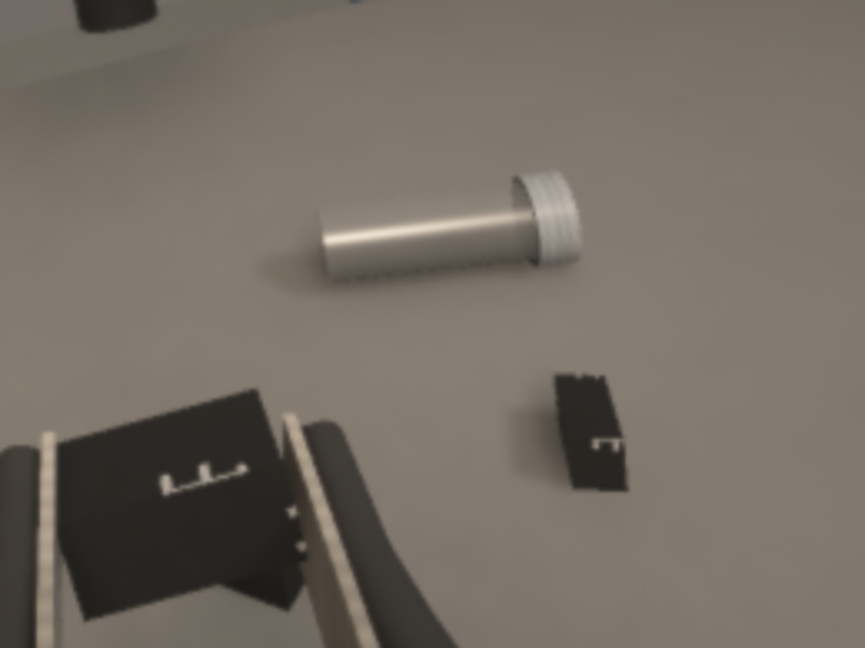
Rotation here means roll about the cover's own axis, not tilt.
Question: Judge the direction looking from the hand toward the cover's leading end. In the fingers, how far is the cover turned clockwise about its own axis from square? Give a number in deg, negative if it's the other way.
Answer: -12
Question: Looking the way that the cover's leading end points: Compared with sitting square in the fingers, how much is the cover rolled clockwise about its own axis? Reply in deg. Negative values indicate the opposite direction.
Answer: -12
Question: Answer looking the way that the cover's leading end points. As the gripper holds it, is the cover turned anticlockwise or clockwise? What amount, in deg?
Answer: Anticlockwise, 12°
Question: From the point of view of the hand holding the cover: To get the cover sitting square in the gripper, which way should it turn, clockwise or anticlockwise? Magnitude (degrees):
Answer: Clockwise, 12°
